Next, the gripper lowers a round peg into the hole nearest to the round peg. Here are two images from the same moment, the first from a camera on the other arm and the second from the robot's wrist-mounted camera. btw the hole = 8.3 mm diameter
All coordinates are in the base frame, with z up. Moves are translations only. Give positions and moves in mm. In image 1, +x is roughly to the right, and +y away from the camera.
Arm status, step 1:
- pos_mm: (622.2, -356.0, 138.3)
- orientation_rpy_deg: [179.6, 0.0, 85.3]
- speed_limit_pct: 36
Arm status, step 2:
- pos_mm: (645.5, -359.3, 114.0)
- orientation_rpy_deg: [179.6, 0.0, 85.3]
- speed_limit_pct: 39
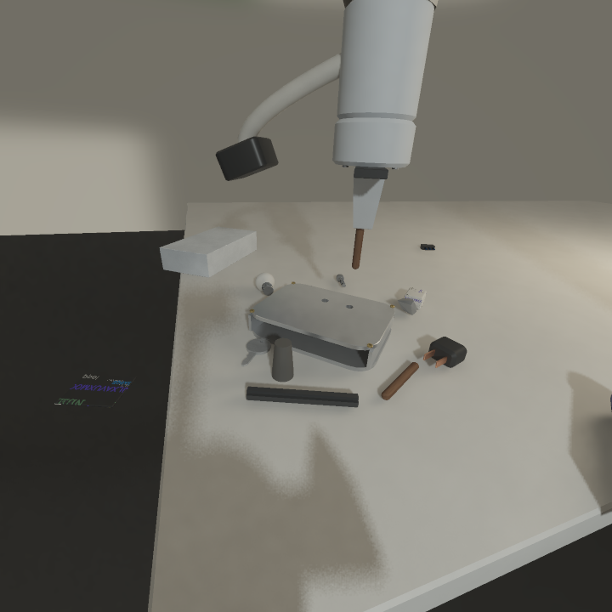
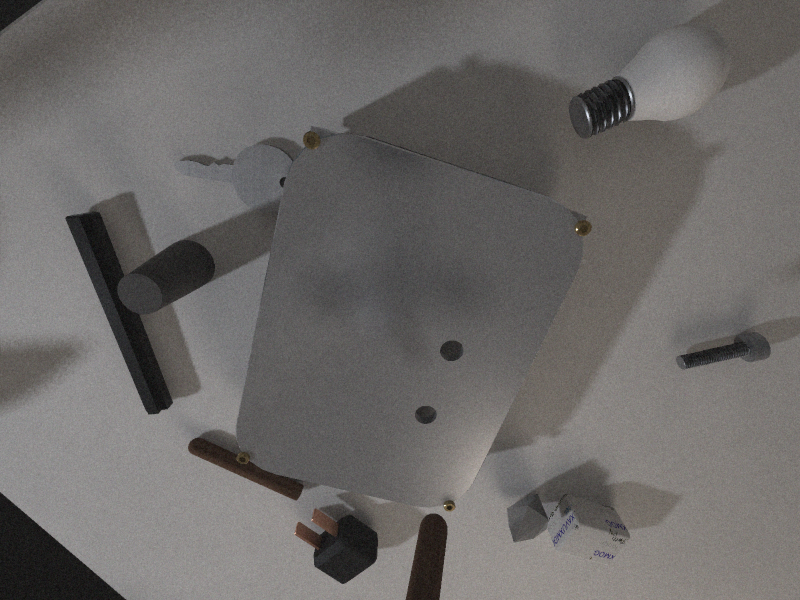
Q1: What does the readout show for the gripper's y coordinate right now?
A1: -359.3 mm
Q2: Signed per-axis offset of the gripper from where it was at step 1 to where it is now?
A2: (23.3, -3.3, -24.3)
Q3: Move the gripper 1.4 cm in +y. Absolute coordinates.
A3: (645.5, -345.3, 114.0)
